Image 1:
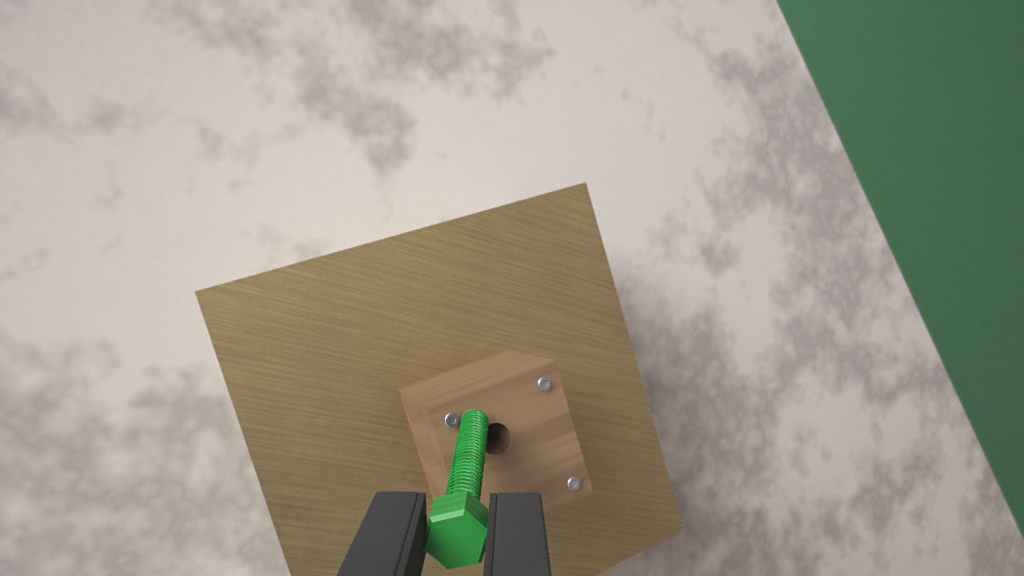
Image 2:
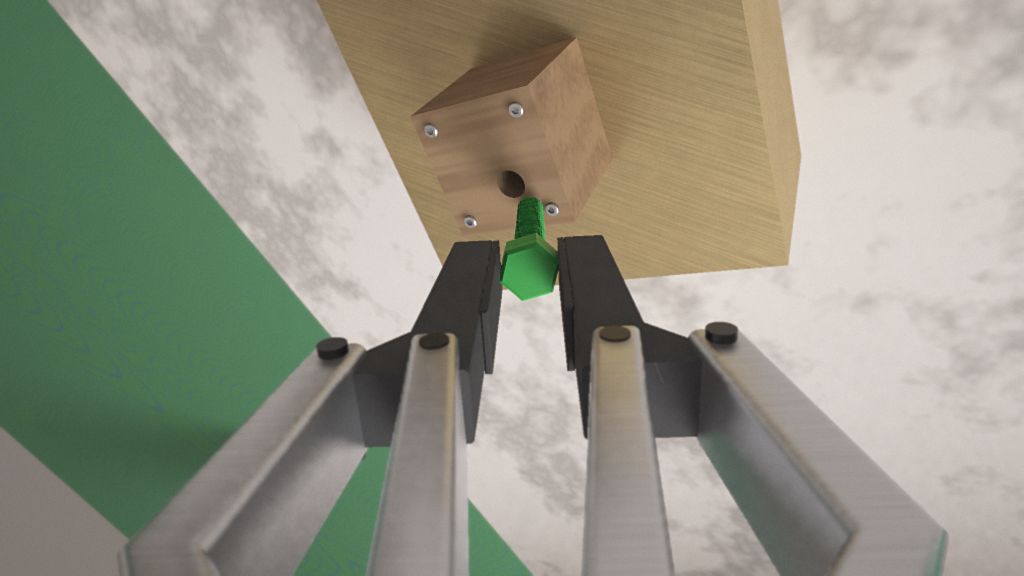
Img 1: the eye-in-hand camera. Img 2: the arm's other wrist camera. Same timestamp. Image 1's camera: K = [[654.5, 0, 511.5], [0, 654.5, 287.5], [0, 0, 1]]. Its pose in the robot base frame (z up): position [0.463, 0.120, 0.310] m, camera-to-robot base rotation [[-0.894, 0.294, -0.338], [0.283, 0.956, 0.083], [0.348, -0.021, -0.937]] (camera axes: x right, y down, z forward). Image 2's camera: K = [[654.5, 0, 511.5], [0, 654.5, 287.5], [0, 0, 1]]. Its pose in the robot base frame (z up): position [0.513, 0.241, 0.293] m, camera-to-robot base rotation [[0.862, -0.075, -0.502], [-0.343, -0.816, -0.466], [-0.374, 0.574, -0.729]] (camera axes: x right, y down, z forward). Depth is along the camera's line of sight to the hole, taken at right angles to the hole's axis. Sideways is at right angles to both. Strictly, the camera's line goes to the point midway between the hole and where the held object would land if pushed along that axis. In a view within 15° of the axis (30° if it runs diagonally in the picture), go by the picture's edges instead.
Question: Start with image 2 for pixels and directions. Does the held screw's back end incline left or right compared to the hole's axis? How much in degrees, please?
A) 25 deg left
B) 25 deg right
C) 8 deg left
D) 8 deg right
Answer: D
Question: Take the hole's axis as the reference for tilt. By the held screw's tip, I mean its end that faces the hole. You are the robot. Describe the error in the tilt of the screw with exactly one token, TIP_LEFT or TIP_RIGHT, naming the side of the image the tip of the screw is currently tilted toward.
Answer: TIP_LEFT
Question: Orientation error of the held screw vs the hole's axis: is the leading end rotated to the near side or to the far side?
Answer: Far side
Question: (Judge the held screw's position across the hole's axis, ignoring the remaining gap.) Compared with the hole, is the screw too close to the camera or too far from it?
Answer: Too far
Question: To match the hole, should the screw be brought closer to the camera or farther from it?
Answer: Closer
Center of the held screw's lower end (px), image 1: (474, 421)
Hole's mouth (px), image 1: (495, 438)
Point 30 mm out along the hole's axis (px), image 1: (535, 462)
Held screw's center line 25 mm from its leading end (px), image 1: (467, 466)
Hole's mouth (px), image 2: (510, 184)
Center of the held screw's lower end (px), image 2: (530, 209)
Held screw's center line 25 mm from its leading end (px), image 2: (529, 233)
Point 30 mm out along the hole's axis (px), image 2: (468, 235)
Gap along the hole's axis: 3 mm
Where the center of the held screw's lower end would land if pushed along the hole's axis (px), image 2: (533, 204)
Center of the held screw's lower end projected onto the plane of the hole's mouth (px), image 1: (471, 419)
